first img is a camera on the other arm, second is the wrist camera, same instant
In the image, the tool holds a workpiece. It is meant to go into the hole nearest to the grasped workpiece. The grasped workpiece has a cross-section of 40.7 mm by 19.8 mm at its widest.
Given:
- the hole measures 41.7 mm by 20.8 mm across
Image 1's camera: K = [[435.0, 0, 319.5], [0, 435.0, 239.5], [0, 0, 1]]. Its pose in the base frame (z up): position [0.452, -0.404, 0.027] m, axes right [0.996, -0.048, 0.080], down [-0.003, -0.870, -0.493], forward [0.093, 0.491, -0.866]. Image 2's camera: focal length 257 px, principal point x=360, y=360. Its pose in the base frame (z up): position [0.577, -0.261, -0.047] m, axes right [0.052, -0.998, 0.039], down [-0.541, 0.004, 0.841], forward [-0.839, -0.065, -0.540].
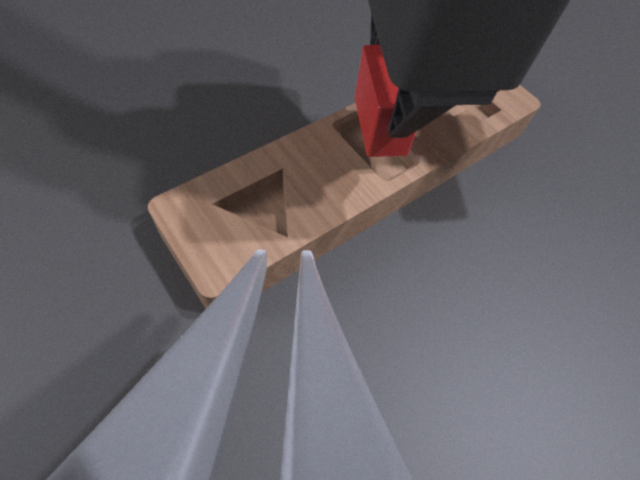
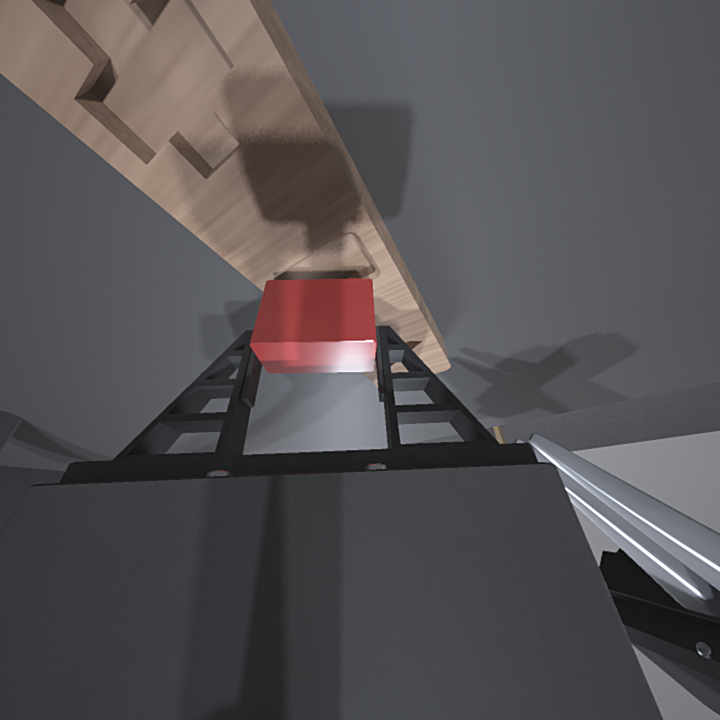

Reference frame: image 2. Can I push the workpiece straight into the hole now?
Not yet. Twist the workpiece 29° counterclockwise, as seen from its rear end. Then slide it straight in.

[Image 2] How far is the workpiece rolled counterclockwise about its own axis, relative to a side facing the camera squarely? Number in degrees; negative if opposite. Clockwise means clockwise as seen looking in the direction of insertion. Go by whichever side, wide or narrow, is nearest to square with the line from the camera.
11

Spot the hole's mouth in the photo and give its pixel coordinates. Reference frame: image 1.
x=375, y=142

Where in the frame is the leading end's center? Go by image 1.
x=380, y=125

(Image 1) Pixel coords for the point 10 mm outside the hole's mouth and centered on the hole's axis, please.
x=379, y=128

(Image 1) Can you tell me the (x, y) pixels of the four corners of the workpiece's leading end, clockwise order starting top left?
x=353, y=96, x=391, y=95, x=408, y=155, x=367, y=157

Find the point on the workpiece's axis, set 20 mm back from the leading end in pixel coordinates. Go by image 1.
x=388, y=92

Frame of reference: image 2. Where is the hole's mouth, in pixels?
x=323, y=278

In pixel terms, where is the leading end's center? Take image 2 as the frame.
x=322, y=298

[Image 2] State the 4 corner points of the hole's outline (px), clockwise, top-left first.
x=271, y=282, x=352, y=235, x=377, y=274, x=302, y=310

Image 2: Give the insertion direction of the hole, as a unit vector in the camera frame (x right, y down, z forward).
[-0.04, -0.84, 0.54]

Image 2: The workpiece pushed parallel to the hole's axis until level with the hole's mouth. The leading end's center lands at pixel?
x=323, y=278

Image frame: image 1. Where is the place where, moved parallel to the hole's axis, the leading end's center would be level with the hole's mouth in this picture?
x=375, y=142
